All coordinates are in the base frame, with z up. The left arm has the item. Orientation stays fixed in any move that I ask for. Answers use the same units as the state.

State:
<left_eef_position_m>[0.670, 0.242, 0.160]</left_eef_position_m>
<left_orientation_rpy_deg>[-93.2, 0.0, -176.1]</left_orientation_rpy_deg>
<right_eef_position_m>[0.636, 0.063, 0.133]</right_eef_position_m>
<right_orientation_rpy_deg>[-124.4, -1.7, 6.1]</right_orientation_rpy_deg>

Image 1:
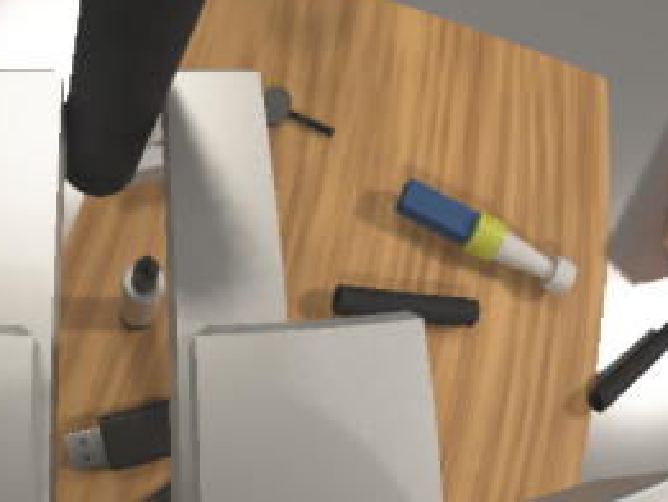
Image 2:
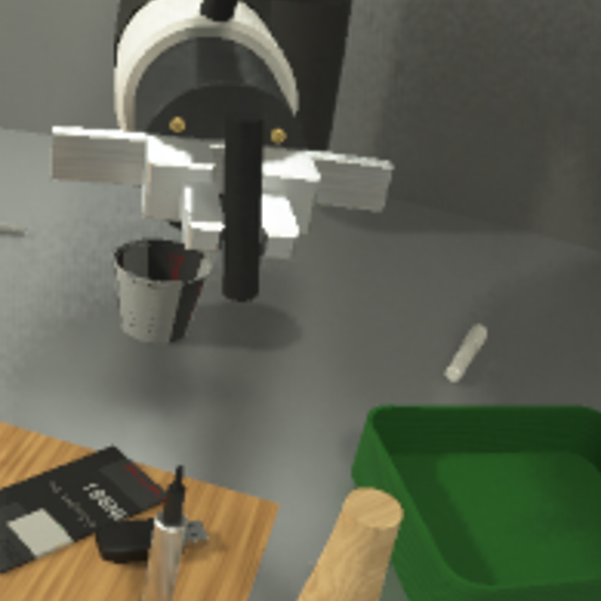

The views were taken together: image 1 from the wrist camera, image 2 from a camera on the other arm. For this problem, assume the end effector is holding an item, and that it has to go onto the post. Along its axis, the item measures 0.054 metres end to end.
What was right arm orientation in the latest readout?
[-124.4, -1.7, 6.1]
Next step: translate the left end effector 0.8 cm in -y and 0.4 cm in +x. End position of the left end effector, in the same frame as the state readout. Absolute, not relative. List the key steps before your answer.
Now at [0.670, 0.242, 0.160]
Move by [0.004, -0.008, 0.000]
x: 0.670 + 0.004 = 0.674
y: 0.242 - 0.008 = 0.234
z: 0.160 + 0.000 = 0.160
Final answer: [0.674, 0.234, 0.160]
